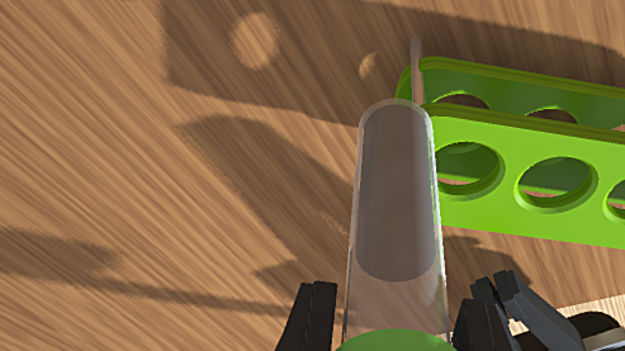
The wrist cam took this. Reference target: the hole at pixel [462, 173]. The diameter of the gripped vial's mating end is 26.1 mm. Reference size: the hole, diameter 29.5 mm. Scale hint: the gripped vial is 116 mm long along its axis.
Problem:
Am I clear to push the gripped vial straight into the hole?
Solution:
Not yet. Tilt the gripped vial's rear end 9° away from the viewer, pivoting on its tip. Shift the gripped vial 23.7 mm to the right and 27.6 mm away from the viewer. Then slide it straight in.
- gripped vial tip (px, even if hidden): [395, 129]
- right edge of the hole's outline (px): [500, 170]
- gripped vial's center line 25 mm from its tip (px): [395, 171]
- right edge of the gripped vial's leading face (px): [428, 126]
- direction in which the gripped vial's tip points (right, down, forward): [0.01, -0.65, 0.76]
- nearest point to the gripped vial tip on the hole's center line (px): [463, 179]
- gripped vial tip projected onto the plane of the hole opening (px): [395, 123]
